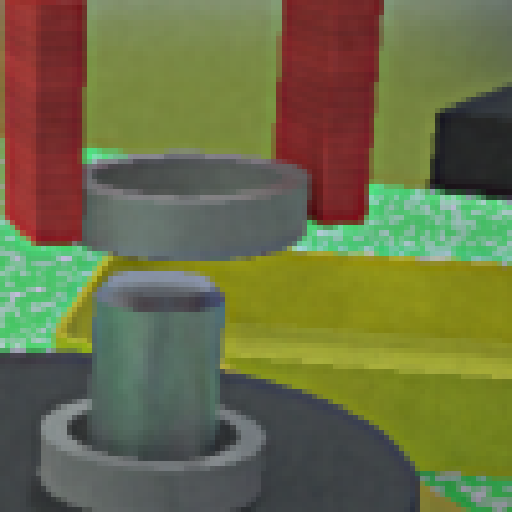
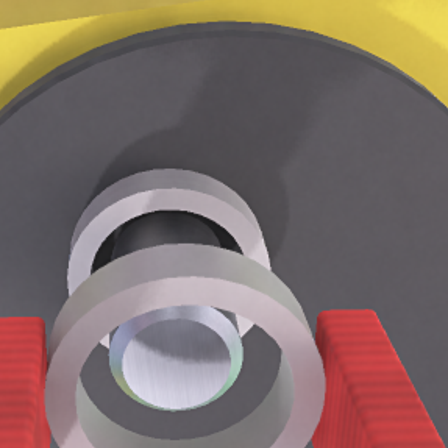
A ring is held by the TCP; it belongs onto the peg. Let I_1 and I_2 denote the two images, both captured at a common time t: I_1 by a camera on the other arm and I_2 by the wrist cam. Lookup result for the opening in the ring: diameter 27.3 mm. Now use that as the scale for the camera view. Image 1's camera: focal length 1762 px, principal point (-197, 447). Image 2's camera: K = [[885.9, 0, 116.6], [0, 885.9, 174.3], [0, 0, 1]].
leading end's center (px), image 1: (183, 232)
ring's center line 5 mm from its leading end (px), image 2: (182, 381)
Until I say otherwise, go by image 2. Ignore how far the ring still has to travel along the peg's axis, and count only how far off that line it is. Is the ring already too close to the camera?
Yes
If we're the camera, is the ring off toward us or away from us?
toward us
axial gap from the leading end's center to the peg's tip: 10.0 mm
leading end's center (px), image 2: (179, 358)
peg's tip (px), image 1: (160, 283)
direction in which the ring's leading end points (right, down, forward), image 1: [0.04, 0.94, 0.35]
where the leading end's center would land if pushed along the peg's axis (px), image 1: (179, 297)
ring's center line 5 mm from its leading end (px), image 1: (184, 199)
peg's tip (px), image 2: (176, 364)
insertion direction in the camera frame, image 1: [0.01, 0.94, 0.35]
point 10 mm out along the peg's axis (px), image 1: (164, 219)
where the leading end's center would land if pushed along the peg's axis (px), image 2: (175, 317)
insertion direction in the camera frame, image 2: [0.01, -0.40, 0.92]
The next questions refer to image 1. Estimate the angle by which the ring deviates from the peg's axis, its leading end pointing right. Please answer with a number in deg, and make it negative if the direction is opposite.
1
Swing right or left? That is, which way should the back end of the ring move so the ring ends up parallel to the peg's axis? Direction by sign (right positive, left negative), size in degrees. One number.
1
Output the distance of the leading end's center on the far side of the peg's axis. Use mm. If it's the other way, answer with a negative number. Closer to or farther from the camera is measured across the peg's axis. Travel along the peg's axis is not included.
-7.7
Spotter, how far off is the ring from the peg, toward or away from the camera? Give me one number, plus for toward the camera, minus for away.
+7.7 mm
